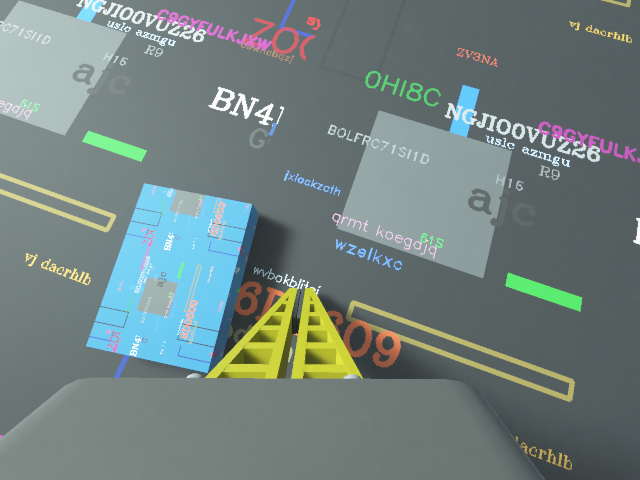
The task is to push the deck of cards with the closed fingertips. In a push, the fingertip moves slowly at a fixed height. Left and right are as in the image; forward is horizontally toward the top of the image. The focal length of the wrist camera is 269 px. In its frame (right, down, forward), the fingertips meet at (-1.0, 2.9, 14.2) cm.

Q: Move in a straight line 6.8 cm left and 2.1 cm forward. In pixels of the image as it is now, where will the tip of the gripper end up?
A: (177, 256)

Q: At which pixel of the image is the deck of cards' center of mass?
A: (182, 272)

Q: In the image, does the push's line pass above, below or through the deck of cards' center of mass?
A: Above it

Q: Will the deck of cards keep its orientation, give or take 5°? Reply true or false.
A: false
